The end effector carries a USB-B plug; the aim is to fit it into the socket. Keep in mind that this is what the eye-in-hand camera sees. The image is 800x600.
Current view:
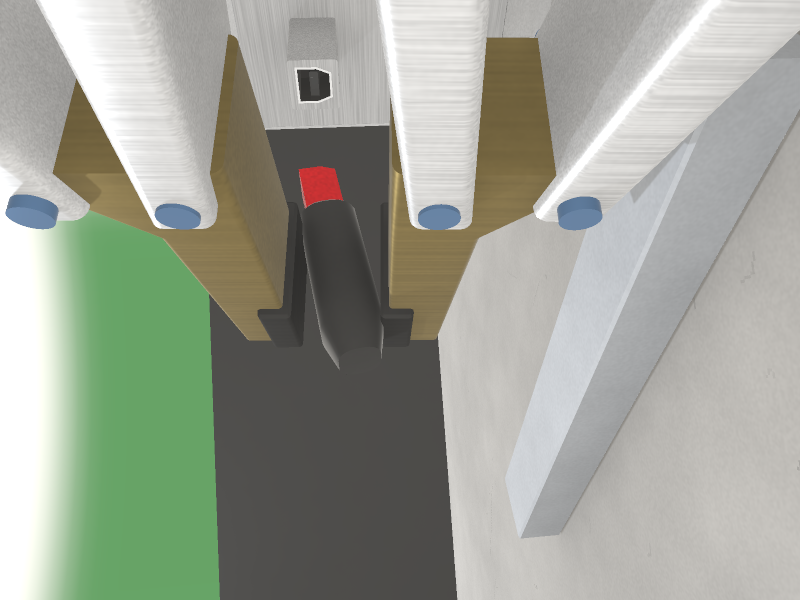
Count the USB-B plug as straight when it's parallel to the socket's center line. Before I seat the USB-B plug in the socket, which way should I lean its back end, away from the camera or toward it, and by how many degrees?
Toward the camera, by 6 degrees.
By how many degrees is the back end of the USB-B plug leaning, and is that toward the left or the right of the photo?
9°, toward the right.
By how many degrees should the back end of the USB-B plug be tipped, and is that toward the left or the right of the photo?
9°, toward the left.
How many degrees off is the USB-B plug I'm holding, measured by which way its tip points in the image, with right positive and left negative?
-9°
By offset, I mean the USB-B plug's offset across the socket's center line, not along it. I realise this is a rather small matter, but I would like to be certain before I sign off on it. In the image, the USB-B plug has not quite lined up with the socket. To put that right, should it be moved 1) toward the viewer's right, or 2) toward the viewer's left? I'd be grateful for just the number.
2
